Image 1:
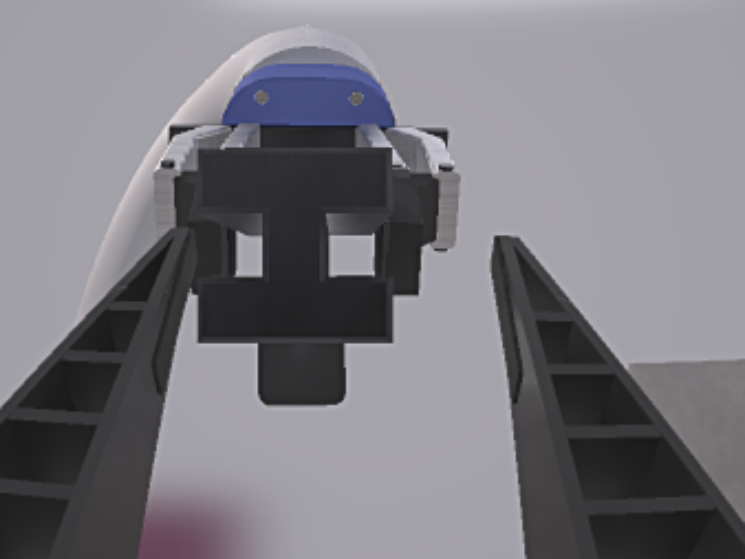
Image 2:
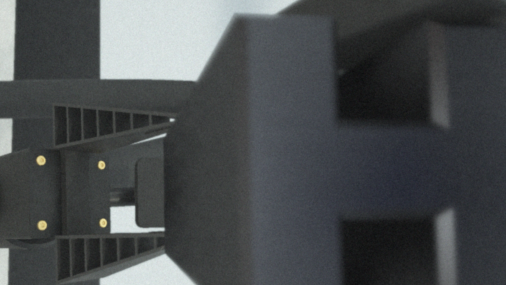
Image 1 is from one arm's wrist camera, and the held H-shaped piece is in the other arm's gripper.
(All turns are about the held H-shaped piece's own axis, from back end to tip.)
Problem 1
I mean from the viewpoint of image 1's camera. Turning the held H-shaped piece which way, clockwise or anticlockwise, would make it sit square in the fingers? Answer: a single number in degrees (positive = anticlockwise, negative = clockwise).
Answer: -1
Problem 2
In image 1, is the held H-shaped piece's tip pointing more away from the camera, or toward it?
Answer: toward
